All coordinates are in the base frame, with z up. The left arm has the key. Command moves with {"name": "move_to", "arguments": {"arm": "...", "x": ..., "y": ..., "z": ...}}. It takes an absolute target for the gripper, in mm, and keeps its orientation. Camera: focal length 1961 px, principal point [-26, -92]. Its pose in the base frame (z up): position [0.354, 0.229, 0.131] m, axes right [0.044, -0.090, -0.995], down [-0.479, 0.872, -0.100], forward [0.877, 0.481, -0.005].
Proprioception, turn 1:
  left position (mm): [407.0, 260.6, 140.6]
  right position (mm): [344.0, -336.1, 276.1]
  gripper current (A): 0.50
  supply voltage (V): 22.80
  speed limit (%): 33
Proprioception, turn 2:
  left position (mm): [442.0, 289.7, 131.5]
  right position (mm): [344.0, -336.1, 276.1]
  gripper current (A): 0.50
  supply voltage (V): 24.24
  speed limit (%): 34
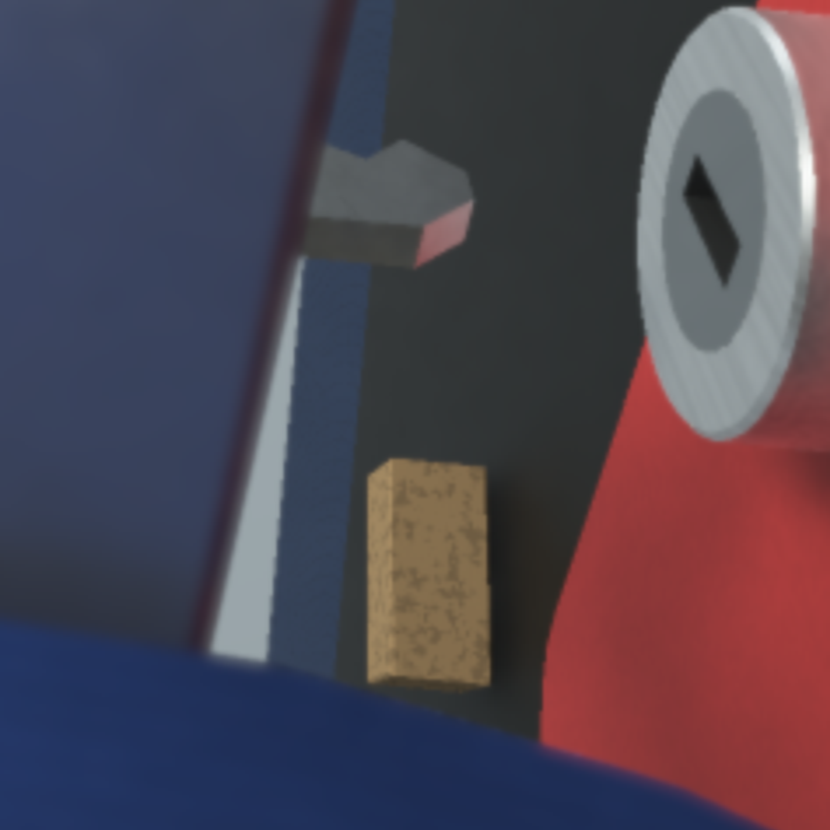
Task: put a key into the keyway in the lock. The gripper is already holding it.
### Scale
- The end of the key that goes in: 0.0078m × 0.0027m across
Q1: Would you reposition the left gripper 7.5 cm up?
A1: {"name": "move_to", "arguments": {"arm": "left", "x": 442.0, "y": 289.7, "z": 206.5}}
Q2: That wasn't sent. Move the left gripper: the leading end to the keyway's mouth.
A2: {"name": "move_to", "arguments": {"arm": "left", "x": 442.4, "y": 289.2, "z": 118.5}}
